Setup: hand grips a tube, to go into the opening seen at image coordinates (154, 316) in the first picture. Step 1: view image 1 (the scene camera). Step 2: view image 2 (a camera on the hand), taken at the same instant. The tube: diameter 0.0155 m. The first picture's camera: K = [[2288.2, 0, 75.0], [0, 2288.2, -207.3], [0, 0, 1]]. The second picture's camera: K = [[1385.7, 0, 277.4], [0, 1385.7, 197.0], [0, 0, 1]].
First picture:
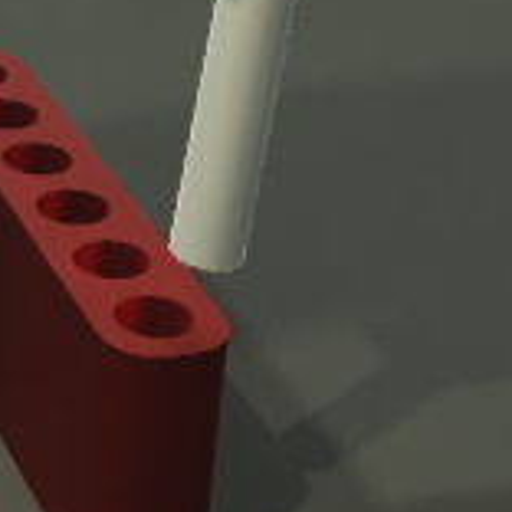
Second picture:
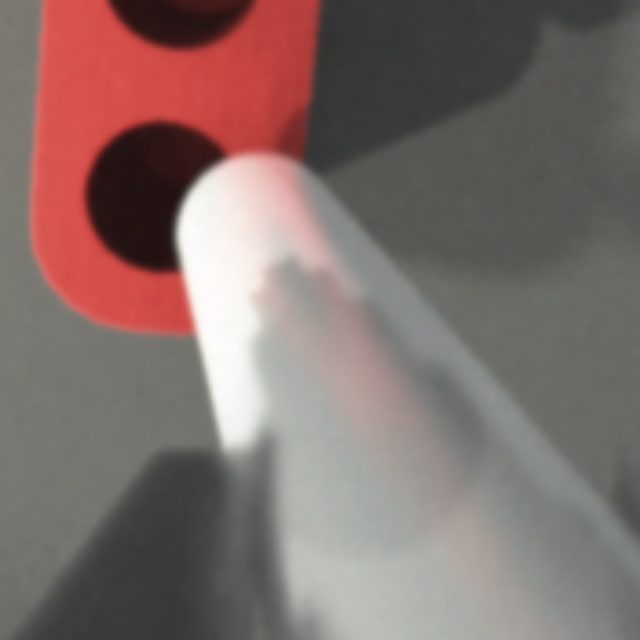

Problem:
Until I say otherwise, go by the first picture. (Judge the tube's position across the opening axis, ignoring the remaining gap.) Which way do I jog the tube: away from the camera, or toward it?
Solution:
toward

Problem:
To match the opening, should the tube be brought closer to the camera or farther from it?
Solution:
Closer

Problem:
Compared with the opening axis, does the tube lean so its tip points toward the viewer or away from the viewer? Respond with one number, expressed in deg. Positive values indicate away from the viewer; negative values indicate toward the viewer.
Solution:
-5

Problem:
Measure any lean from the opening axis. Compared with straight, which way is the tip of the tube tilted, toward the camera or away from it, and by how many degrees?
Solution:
Toward the camera, 5°

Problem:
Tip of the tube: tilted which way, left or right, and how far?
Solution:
5° to the left

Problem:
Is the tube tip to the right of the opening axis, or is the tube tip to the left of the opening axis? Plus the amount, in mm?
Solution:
Right, 9.3 mm

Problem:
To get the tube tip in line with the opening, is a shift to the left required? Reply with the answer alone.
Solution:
Yes
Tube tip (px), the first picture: [205, 258]
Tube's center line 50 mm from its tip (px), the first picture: [250, 27]
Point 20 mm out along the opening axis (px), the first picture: [162, 229]
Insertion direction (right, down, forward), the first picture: [-0.08, 0.95, 0.30]
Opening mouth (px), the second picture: [162, 198]
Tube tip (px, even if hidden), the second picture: [258, 231]
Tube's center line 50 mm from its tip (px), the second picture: [340, 393]
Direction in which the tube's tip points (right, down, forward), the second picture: [-0.12, -0.18, 0.98]
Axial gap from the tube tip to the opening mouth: 12.0 mm
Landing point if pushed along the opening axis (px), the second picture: [260, 204]
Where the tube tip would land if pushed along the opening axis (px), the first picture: [200, 310]

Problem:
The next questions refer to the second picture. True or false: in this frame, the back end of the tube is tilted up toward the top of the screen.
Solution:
True

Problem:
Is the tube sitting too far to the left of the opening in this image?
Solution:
No
